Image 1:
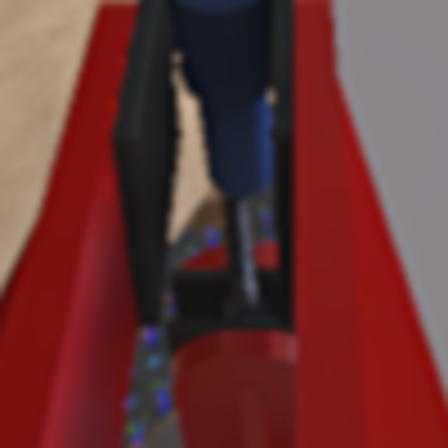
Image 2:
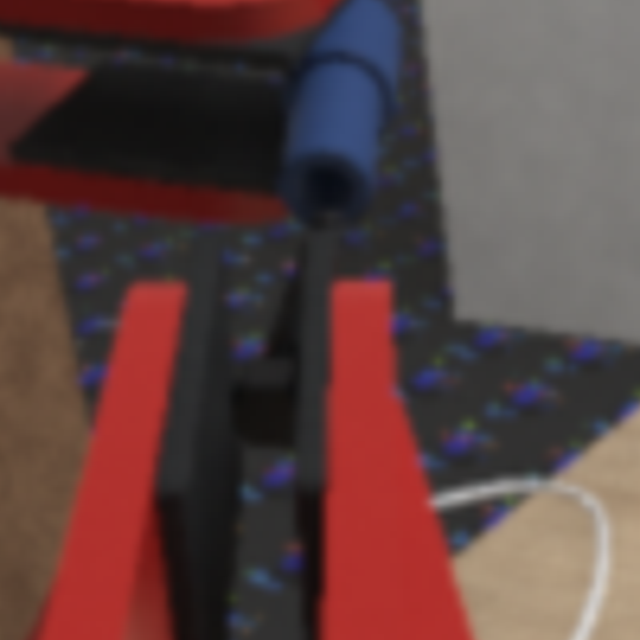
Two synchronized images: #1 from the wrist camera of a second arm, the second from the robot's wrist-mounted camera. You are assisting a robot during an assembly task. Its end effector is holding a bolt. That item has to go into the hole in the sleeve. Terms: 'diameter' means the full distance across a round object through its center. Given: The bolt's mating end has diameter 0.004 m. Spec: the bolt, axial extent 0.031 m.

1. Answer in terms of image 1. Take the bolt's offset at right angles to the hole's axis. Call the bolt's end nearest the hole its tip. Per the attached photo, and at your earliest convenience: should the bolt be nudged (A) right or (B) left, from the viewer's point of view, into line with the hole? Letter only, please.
A
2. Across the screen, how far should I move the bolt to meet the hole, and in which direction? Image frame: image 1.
1.0 mm to the right
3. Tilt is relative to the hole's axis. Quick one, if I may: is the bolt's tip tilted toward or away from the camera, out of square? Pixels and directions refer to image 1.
Away
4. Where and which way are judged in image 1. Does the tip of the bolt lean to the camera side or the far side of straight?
It leans to the far side, by 5°.
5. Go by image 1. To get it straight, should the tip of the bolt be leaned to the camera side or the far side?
Lean it 5° to the camera side.
